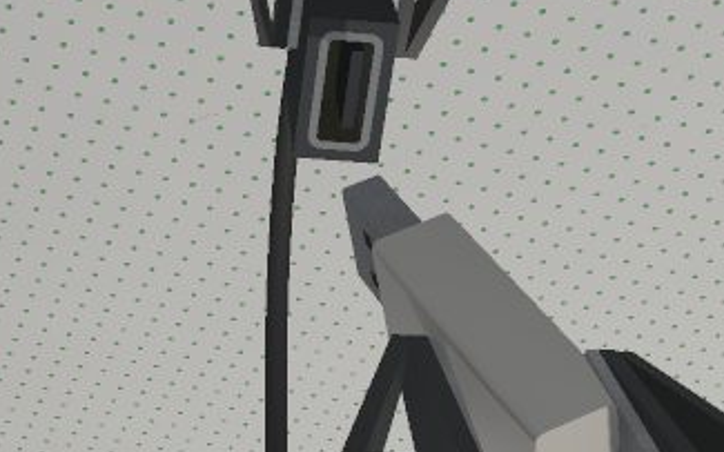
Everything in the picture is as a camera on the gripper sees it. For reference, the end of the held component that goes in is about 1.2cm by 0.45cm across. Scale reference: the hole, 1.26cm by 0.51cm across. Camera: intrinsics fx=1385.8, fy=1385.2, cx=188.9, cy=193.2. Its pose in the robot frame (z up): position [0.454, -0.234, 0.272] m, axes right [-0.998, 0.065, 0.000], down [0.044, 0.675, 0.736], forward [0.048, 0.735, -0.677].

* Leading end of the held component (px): (368, 225)
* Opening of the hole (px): (345, 92)
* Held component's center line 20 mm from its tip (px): (456, 330)
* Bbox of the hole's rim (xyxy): [315, 39, 375, 143]
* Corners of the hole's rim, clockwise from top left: (329, 39), (375, 42), (360, 143), (315, 140)
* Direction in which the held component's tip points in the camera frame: [-0.32, -0.48, 0.81]
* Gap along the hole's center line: 1.5 cm
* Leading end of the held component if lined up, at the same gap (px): (355, 150)
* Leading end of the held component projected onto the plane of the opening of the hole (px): (356, 162)
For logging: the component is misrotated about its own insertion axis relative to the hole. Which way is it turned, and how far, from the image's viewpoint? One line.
counterclockwise 18 degrees
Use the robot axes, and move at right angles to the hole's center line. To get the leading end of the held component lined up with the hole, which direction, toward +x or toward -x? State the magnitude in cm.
0.1 cm +x
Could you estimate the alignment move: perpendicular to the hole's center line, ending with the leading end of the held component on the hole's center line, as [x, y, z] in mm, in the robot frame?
[1.3, -8.6, -2.9]
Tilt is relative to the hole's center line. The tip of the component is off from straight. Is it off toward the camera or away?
toward
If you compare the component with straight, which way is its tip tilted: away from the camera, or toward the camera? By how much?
Toward the camera, 6 degrees
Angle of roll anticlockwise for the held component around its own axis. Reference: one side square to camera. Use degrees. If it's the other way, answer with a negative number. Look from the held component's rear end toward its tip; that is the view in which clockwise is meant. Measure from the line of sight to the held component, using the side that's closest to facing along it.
-23
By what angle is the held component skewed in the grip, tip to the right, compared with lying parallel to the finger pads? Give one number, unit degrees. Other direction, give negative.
-20
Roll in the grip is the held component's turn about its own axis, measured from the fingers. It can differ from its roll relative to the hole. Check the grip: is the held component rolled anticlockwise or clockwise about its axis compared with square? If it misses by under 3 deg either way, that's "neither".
Anticlockwise
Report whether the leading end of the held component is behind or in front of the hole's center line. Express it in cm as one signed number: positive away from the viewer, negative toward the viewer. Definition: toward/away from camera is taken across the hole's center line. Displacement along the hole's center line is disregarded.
0.9
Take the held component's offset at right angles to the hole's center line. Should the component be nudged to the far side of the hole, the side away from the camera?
No
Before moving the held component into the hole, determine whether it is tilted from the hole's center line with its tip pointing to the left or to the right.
Left
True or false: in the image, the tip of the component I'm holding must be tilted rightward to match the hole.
True
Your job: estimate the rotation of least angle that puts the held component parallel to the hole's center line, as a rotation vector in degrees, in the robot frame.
[3, 19, 6]
